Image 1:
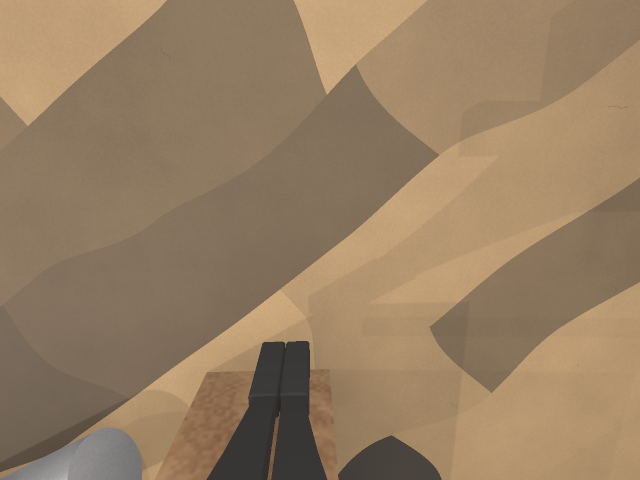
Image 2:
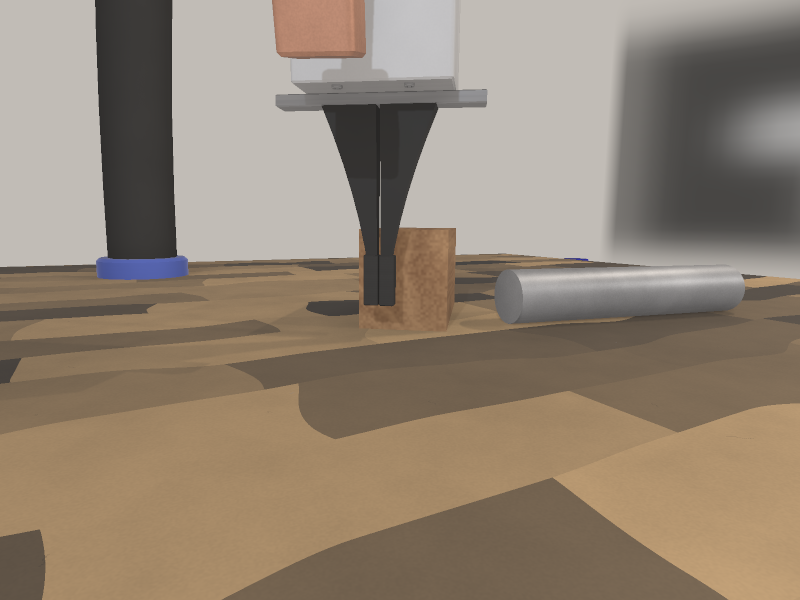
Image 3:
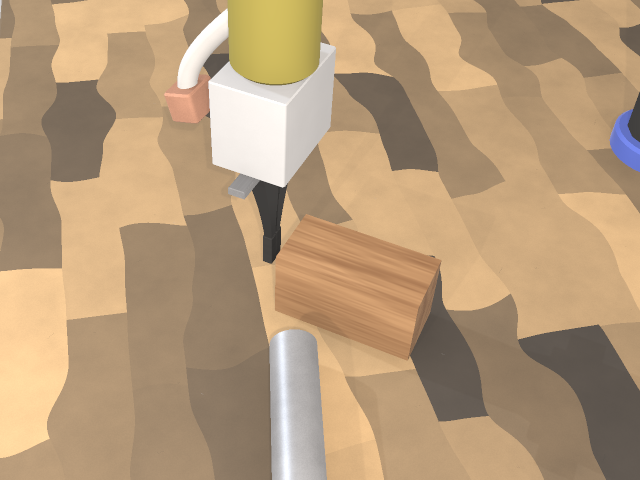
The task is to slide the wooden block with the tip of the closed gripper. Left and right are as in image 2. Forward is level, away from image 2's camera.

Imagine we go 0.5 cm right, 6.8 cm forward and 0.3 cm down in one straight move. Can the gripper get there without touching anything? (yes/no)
no
